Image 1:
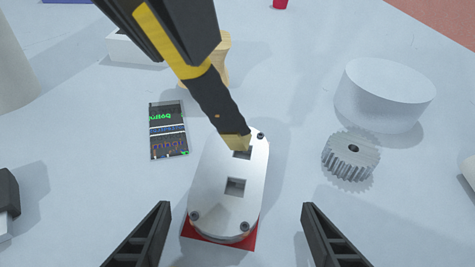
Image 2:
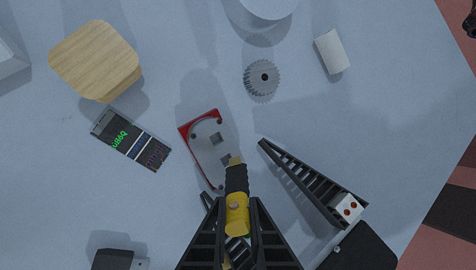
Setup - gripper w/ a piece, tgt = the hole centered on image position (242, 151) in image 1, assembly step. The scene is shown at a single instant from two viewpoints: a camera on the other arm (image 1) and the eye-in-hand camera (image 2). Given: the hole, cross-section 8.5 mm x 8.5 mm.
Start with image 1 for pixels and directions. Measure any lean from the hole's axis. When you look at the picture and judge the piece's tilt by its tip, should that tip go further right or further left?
The tip should go further left.
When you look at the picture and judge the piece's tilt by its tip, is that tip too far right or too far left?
The tip is too far right.
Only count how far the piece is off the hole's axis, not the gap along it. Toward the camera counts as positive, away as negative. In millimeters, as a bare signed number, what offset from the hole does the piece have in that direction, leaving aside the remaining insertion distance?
11.7
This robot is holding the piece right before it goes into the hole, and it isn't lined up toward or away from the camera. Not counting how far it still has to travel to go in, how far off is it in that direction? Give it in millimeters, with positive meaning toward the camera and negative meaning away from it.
+11.7 mm
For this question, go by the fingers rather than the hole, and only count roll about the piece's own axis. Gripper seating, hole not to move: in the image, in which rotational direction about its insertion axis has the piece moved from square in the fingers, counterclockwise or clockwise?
Counterclockwise
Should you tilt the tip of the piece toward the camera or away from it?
away
